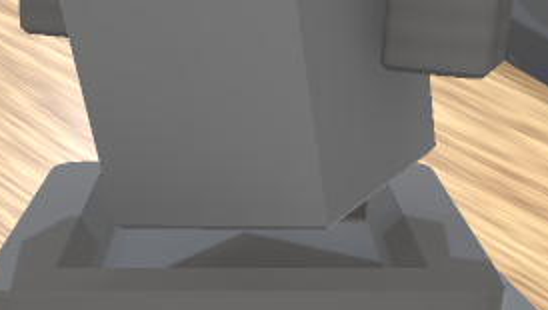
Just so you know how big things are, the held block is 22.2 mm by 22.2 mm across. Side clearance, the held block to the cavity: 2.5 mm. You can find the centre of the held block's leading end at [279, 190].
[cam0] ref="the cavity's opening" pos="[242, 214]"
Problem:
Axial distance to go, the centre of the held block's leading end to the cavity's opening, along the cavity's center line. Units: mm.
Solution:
3 mm

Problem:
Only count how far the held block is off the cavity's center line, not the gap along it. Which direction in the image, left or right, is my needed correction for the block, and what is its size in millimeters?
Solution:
Left, 3 mm

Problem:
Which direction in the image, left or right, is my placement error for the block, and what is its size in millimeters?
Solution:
Right, 3 mm

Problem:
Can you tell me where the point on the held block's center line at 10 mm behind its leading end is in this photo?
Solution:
[260, 79]

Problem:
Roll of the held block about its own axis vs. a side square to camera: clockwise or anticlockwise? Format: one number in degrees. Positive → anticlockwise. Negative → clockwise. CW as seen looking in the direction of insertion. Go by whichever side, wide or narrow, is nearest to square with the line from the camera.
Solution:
-32

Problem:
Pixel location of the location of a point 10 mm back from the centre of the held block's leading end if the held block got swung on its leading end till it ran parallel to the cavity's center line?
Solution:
[281, 77]

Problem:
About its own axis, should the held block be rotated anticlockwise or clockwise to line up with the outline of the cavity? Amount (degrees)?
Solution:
Anticlockwise, 32 degrees

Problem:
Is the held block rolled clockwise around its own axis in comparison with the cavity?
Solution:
Yes

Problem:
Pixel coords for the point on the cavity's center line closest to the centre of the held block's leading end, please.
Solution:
[242, 185]

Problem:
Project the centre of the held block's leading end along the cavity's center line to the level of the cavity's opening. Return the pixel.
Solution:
[278, 219]

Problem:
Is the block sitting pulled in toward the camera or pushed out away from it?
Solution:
Pulled in toward the camera, 2 mm.

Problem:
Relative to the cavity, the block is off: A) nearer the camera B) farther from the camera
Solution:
A

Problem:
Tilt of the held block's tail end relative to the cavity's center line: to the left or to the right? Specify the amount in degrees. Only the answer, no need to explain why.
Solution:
Left, 10 degrees

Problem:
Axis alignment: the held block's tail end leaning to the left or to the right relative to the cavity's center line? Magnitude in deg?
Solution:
Left, 10 degrees
